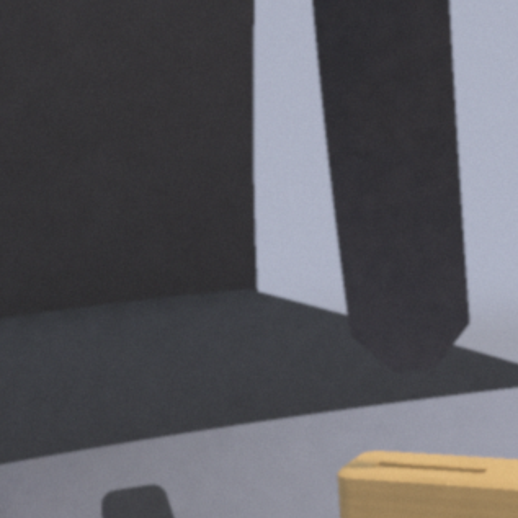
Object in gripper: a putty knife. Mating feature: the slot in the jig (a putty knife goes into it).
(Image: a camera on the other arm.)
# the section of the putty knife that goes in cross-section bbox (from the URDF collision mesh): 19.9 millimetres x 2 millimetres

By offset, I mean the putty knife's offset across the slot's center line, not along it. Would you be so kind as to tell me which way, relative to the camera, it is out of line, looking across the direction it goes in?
Toward the camera

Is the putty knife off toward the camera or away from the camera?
toward the camera

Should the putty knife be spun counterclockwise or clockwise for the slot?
Clockwise

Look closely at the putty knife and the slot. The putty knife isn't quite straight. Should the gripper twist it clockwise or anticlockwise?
clockwise

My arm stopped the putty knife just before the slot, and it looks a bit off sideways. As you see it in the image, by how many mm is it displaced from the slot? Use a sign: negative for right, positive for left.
+2 mm

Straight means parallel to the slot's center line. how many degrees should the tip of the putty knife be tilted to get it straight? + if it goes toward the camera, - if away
+15°

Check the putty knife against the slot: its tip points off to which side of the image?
Right

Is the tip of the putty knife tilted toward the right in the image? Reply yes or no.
yes
